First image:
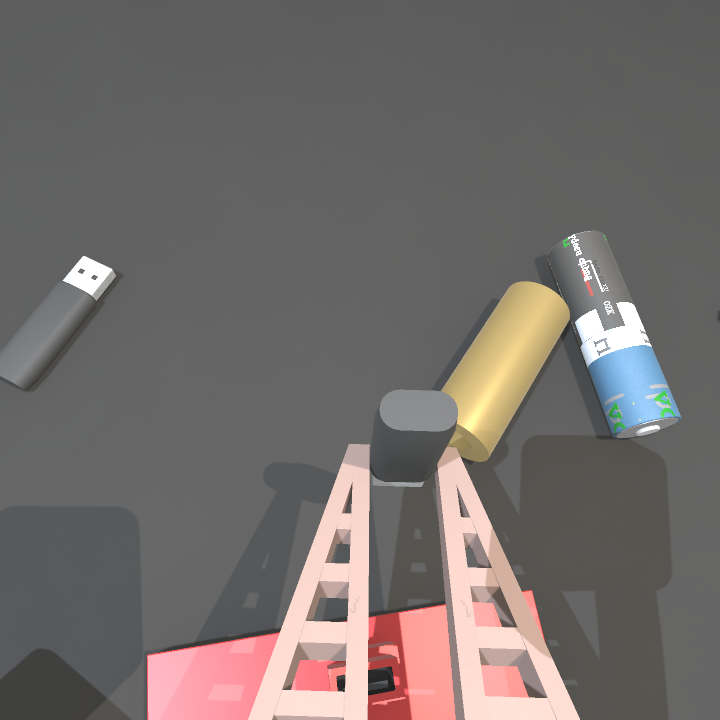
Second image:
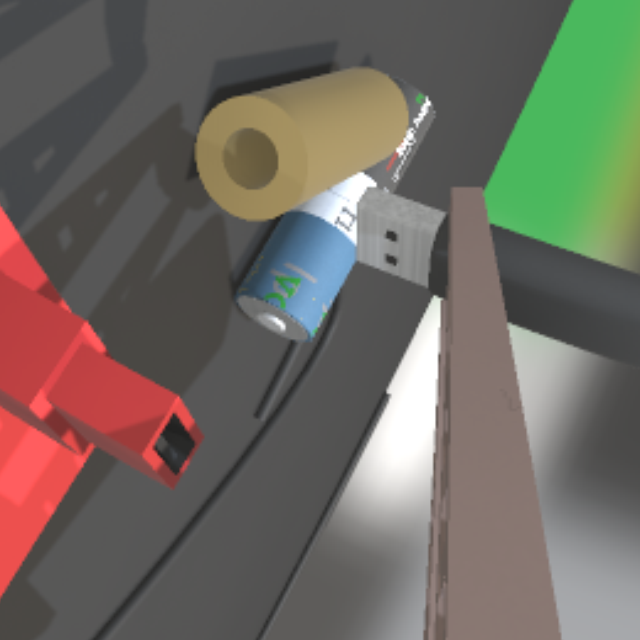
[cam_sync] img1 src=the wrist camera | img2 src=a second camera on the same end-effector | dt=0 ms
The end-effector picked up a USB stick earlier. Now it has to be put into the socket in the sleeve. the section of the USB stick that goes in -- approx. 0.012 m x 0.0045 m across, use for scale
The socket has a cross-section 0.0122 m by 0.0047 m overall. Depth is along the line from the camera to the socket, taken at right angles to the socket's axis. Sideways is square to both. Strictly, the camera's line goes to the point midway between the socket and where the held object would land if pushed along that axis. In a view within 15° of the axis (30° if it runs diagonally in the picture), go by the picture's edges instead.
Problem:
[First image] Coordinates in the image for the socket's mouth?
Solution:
(365, 683)
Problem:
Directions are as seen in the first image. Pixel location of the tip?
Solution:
(397, 477)
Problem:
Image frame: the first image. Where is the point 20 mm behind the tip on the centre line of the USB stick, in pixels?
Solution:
(404, 455)
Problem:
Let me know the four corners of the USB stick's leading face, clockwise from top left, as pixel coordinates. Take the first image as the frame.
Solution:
(372, 467), (421, 468), (422, 487), (372, 485)
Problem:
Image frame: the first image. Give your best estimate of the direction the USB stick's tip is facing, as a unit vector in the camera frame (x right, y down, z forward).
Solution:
[-0.02, 0.41, 0.91]
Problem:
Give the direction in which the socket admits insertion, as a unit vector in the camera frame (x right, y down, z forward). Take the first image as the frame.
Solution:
[-0.07, 0.41, 0.91]
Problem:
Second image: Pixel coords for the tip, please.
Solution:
(361, 223)
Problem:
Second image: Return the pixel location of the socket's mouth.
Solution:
(175, 445)
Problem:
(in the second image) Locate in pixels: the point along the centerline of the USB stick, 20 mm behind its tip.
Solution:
(493, 271)
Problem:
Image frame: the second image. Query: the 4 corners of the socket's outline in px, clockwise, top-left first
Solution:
(174, 411), (196, 443), (176, 476), (152, 447)
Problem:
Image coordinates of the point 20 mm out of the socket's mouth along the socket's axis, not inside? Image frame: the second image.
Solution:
(334, 526)
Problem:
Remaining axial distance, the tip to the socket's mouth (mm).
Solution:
1.7 mm
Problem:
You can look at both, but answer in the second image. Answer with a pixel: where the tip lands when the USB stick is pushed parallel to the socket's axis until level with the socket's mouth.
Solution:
(351, 218)
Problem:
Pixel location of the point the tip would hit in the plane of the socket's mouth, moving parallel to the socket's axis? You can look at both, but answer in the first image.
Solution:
(396, 478)
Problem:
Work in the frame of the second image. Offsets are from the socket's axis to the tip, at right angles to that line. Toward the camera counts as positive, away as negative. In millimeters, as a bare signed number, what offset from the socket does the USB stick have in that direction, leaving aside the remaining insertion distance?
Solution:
-27.0
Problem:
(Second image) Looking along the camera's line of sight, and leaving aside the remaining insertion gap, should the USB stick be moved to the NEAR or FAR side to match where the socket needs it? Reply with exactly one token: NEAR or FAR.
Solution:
NEAR
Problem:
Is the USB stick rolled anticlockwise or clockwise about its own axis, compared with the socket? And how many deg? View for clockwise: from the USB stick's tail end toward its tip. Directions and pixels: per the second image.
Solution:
10.5° clockwise
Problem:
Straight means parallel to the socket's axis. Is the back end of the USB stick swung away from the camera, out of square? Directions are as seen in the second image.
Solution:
No
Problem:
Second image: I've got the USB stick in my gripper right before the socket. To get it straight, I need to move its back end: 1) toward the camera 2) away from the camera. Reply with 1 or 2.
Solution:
2
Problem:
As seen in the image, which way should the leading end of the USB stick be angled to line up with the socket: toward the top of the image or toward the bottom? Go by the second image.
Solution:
top
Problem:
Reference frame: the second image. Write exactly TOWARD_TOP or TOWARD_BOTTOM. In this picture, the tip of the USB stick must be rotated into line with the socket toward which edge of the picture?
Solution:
TOWARD_TOP
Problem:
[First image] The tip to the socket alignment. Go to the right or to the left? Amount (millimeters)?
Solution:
7.7 mm left
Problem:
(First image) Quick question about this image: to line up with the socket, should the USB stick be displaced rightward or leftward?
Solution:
It should be displaced leftward.
